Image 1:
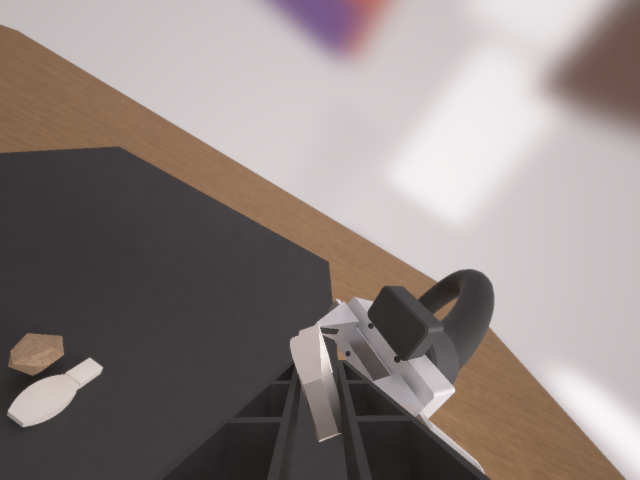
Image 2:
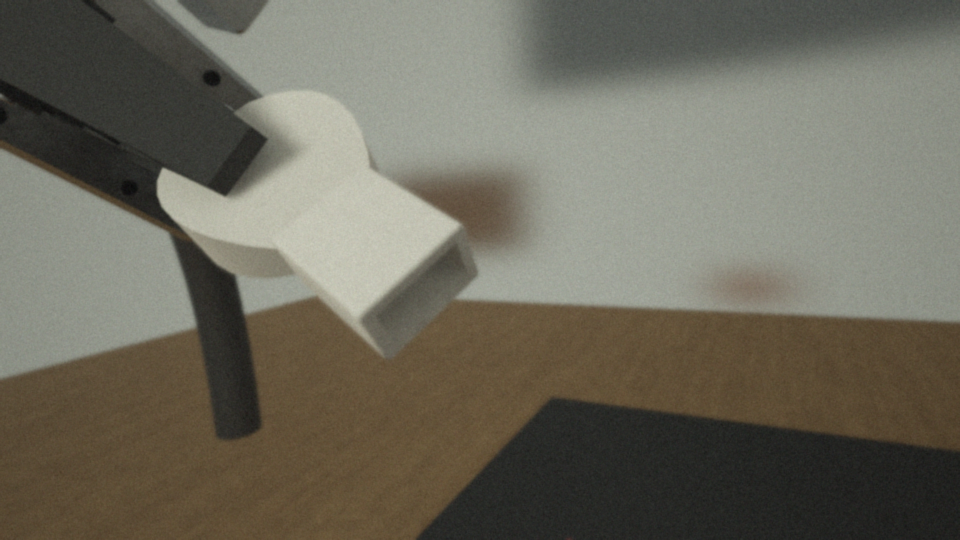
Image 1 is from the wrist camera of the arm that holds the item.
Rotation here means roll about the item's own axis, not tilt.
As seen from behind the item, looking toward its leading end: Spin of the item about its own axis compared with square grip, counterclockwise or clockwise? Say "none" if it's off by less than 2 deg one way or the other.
Counterclockwise

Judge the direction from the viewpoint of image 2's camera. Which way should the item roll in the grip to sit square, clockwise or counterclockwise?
Counterclockwise

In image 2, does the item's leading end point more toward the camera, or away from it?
Toward
